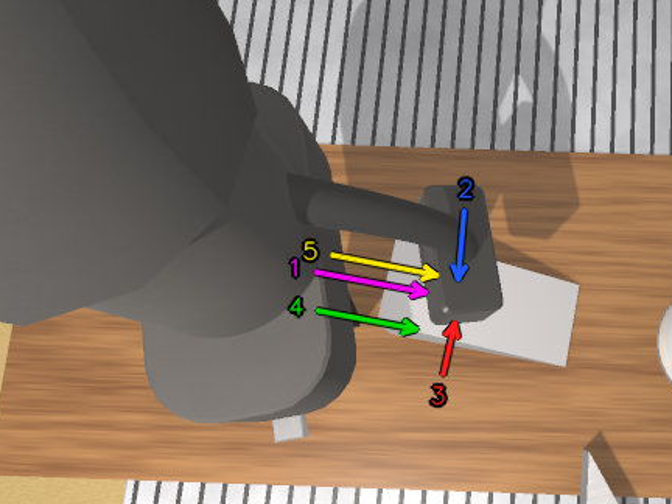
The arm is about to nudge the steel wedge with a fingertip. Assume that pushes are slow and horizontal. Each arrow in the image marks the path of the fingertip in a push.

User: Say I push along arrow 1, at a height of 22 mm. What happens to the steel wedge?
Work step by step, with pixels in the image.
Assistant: The push goes from (316, 272) to (424, 292).
In the image, it goes mostly right.
The center of mass is at (459, 300).
The push's line passes through the center of mass.
Pushing right, through the center of mass, slides it with almost no turn.
Answer: It slides along with almost no turn.
